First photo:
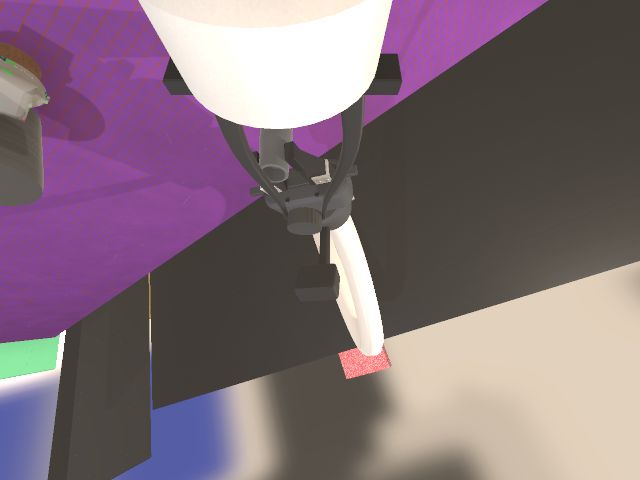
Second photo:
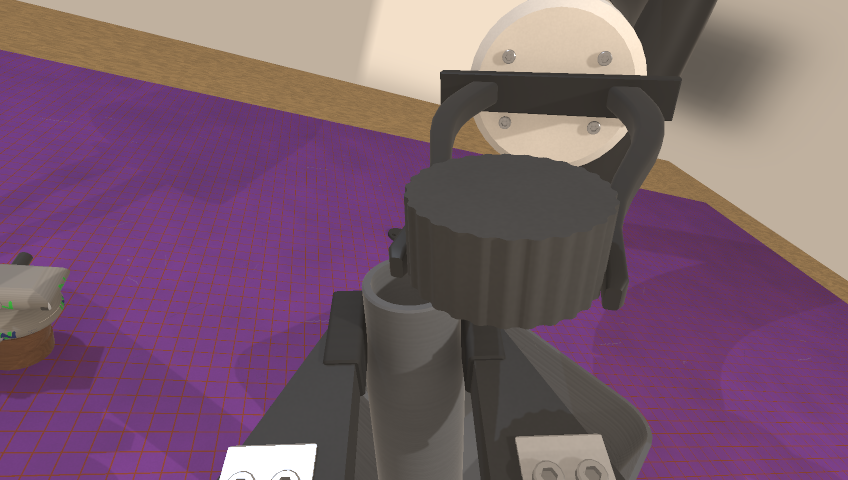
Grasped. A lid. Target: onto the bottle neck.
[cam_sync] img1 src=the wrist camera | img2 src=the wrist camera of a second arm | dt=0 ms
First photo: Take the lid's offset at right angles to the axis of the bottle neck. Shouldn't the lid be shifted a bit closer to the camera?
Yes
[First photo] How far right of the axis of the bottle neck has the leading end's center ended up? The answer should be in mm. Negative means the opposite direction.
28.2
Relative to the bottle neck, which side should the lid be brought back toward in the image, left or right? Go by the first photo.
Left
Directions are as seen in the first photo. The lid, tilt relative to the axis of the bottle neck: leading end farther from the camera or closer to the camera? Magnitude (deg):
0°
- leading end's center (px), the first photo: (304, 215)
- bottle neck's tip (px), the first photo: (273, 174)
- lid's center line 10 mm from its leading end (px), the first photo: (304, 225)
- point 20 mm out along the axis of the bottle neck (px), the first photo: (271, 195)
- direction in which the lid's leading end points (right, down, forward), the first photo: [0.00, -0.94, 0.33]
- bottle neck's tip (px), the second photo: (411, 280)
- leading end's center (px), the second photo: (502, 266)
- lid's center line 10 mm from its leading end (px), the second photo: (506, 210)
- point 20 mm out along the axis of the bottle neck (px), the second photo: (408, 206)
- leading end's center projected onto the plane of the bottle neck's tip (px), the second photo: (494, 376)
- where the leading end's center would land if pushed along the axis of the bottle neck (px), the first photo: (305, 191)
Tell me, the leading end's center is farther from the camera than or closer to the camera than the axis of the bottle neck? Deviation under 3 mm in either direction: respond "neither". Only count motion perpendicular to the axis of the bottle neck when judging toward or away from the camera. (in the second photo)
closer
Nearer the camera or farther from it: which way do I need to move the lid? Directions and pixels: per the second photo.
Farther from it.
